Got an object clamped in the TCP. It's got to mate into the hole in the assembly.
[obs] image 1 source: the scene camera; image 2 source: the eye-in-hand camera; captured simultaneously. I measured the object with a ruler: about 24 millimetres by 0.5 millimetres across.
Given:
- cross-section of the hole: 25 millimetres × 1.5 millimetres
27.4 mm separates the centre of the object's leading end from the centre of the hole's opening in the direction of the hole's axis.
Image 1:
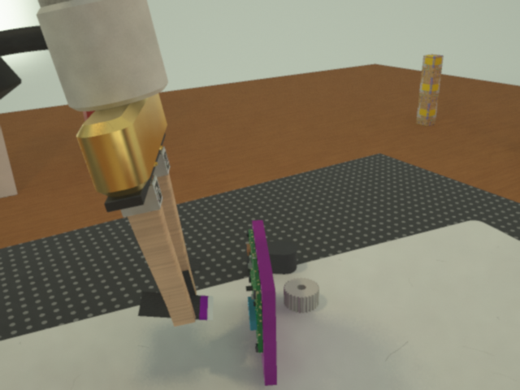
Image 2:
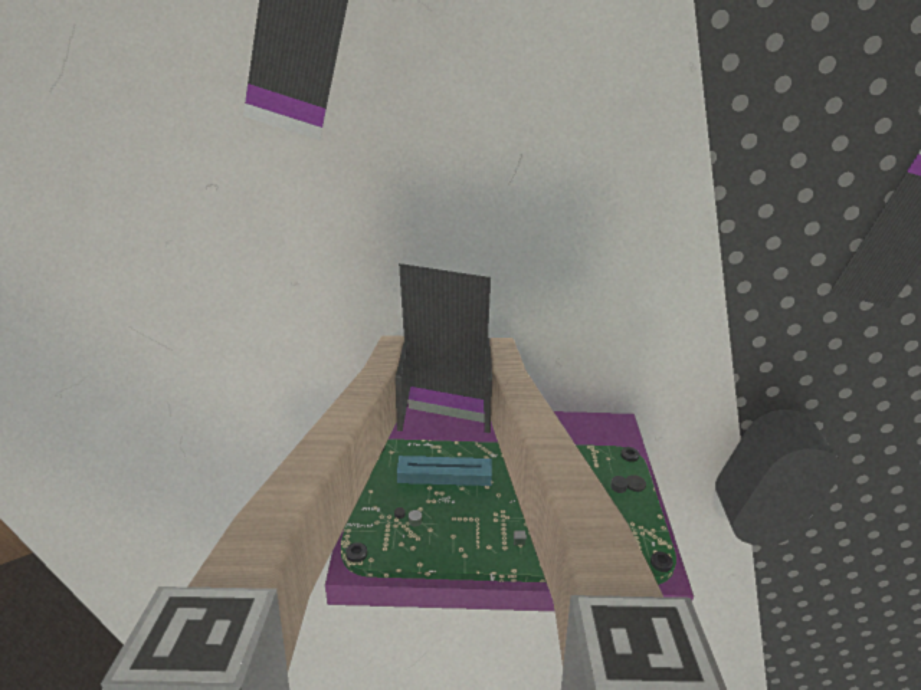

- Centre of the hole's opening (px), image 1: (248, 313)
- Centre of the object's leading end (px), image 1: (212, 308)
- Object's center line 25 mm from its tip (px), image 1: (180, 305)
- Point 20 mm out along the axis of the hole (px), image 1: (223, 314)
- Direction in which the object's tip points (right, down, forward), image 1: [0.99, 0.10, 0.14]
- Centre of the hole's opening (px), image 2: (444, 464)
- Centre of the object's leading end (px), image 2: (446, 414)
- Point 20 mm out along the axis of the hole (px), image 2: (445, 419)
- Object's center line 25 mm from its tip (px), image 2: (445, 356)
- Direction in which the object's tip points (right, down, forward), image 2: [-0.01, 0.74, 0.68]
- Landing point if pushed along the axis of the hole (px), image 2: (444, 479)
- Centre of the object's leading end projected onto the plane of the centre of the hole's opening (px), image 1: (248, 305)

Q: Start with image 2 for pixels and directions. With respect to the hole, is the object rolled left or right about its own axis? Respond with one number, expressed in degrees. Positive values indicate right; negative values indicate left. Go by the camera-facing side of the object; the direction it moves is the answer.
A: -13

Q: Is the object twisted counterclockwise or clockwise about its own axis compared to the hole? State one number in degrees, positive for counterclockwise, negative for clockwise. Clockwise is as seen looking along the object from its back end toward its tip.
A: -13

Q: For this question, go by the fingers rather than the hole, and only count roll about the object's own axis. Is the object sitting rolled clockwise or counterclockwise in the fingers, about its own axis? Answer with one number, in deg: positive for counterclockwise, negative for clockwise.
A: -13

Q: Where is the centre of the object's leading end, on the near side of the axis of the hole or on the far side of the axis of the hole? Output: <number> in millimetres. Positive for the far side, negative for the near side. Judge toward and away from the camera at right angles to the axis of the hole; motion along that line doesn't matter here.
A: -7

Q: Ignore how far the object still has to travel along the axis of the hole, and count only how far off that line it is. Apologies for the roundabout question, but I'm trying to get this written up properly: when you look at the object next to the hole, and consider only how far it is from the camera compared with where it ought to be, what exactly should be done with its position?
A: Move it farther from the camera

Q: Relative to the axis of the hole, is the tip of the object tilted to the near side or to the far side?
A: Far side

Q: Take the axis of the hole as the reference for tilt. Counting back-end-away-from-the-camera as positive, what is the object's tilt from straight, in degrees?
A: -10 degrees

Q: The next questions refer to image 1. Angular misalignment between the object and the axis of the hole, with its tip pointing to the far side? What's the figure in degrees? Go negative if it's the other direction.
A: 7

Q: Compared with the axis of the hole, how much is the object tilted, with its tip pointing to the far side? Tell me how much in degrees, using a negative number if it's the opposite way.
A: 7
